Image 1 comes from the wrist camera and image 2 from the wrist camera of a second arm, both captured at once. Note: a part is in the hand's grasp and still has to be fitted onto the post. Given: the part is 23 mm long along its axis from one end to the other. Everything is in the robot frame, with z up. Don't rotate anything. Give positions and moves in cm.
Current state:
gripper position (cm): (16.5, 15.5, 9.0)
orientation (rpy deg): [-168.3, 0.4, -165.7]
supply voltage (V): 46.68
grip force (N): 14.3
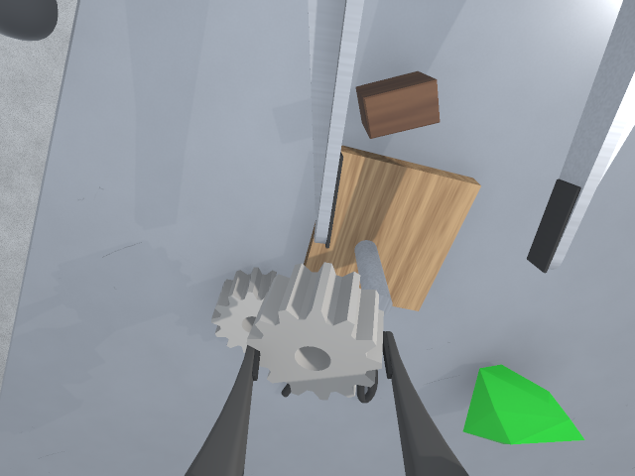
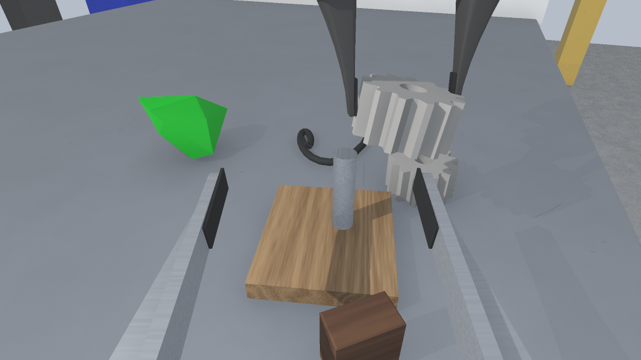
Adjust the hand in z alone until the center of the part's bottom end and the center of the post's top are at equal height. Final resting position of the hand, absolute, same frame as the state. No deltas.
(16.5, 15.5, 7.9)
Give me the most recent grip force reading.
14.3 N
